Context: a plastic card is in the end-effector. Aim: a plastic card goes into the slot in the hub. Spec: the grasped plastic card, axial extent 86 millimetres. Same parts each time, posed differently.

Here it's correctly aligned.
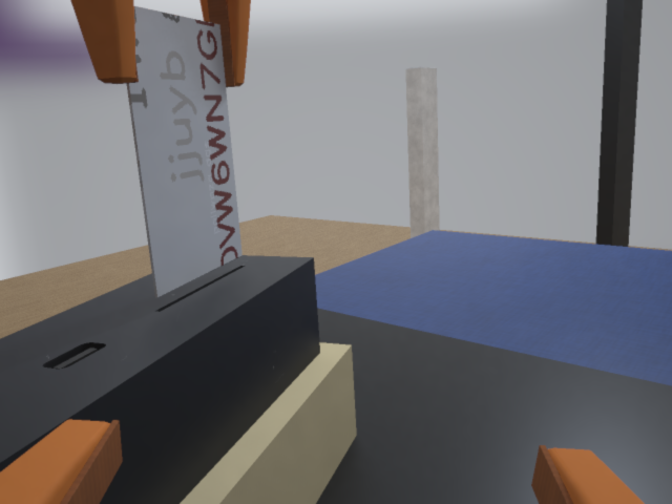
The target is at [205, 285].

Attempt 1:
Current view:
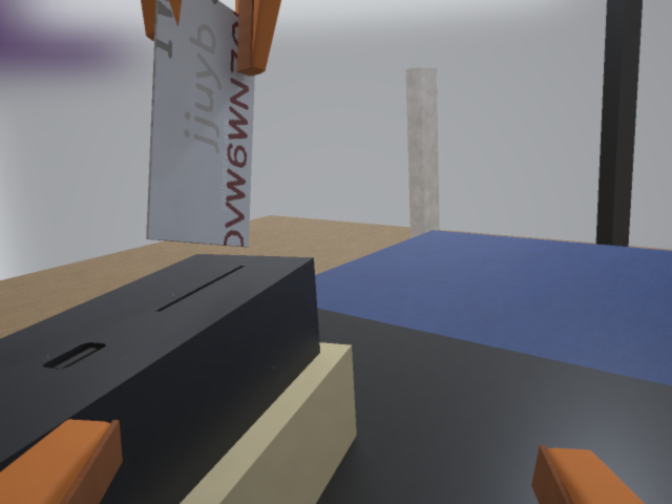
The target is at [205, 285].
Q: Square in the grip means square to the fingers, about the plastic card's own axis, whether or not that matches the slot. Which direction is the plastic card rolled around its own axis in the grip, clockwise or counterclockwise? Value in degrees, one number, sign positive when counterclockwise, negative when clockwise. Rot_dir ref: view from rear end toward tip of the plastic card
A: +14
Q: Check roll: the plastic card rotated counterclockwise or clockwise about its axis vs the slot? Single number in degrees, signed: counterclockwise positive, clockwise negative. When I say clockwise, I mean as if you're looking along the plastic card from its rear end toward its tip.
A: -5
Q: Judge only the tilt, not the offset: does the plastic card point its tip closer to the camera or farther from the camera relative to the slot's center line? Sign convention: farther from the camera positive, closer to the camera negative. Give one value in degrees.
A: -13
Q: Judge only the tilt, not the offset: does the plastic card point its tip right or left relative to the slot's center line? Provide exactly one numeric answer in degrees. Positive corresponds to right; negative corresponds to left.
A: -8
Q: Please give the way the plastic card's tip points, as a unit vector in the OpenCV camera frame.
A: [-0.03, 1.00, -0.03]

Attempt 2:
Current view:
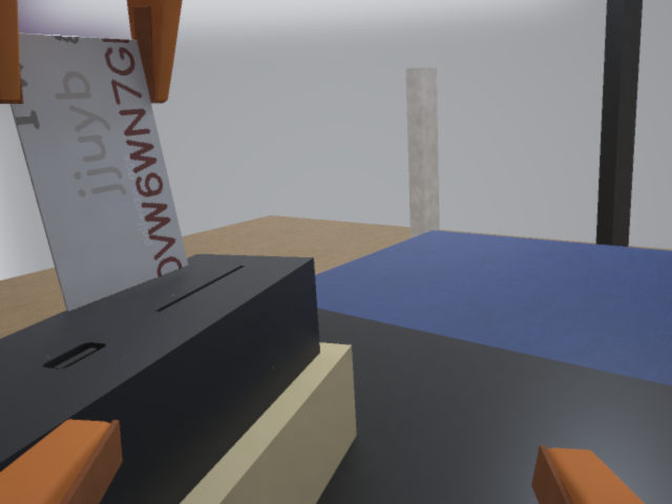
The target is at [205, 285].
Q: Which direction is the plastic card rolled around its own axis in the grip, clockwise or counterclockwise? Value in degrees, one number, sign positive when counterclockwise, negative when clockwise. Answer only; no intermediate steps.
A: -4
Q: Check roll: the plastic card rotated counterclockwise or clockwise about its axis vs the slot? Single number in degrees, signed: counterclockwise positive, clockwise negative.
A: -10
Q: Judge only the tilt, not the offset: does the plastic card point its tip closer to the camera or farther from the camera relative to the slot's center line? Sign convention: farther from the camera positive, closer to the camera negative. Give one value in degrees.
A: -4
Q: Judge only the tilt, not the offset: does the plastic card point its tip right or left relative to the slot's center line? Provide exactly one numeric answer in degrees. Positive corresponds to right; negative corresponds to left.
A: +6
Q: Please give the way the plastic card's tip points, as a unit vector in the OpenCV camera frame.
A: [0.17, 0.97, 0.19]

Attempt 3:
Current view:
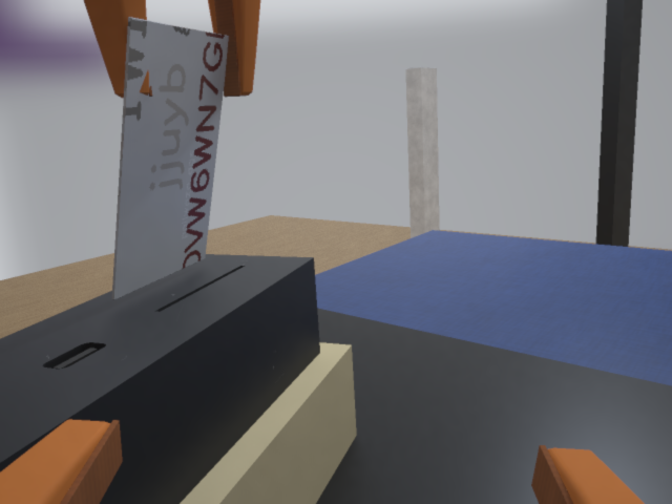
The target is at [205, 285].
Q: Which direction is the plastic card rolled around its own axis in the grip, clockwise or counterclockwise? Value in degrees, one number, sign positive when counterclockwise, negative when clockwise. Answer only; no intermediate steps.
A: +9
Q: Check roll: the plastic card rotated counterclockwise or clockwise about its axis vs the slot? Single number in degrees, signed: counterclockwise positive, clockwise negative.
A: 0
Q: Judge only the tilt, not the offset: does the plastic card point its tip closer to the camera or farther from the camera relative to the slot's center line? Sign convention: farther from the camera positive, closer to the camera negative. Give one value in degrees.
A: +8
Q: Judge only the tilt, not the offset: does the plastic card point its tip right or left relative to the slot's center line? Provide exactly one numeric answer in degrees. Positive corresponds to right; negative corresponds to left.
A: -11
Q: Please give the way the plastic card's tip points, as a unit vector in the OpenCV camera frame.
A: [-0.17, 0.94, 0.31]
